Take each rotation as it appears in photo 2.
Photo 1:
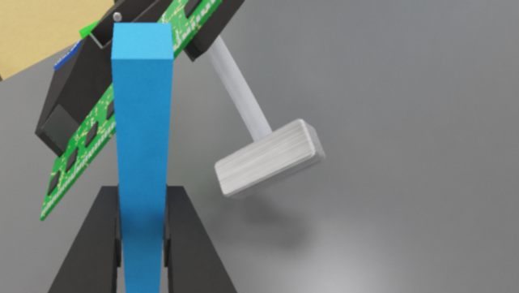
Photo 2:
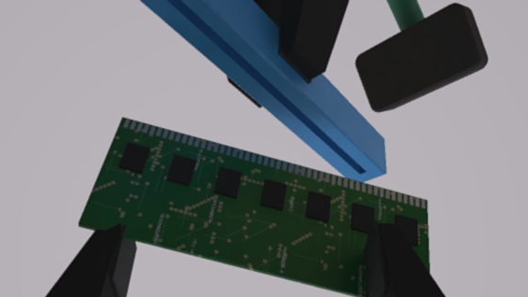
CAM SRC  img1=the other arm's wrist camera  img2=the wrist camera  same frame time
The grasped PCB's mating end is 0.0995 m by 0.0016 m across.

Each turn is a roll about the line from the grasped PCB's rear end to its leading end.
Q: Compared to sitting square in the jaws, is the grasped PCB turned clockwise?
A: Yes
